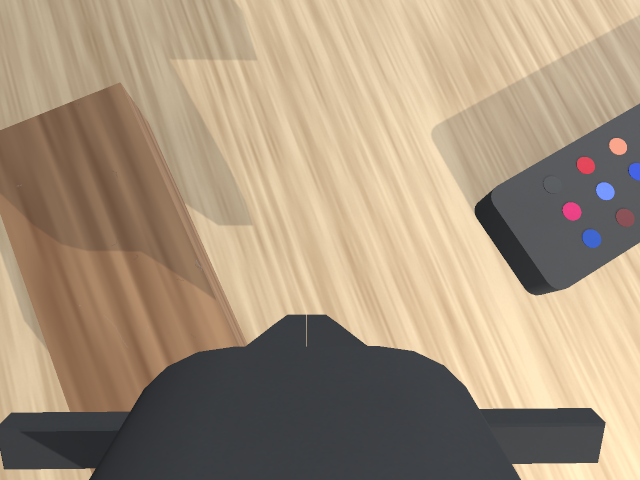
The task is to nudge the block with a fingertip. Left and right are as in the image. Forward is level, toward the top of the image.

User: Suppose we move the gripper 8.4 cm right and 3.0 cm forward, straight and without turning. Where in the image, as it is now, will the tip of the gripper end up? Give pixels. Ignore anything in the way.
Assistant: [546, 234]

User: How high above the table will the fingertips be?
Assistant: 2.4 cm

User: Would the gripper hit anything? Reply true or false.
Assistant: false

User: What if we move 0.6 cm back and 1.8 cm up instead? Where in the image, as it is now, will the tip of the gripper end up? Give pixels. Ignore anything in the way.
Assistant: [306, 338]
